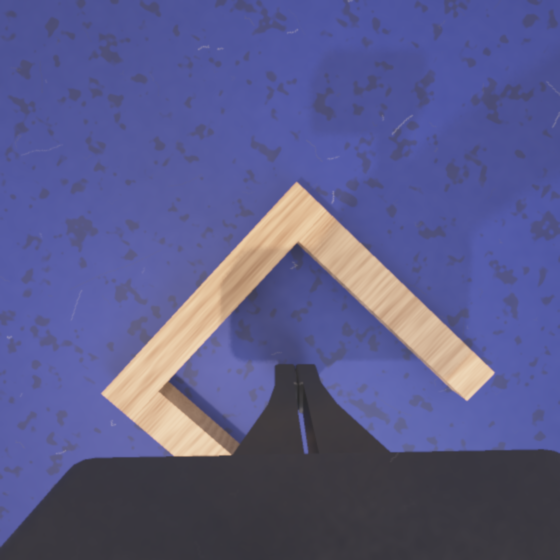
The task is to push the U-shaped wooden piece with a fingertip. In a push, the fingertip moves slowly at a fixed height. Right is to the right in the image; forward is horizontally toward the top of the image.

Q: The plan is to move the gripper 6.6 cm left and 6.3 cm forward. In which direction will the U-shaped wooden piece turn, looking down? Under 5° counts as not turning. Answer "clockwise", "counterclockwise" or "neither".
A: neither

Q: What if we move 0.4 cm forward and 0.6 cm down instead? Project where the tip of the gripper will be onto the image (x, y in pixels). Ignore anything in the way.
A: (294, 365)

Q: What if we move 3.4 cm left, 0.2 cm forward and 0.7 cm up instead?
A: (223, 379)

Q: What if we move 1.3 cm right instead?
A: (320, 377)

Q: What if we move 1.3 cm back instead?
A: (295, 402)
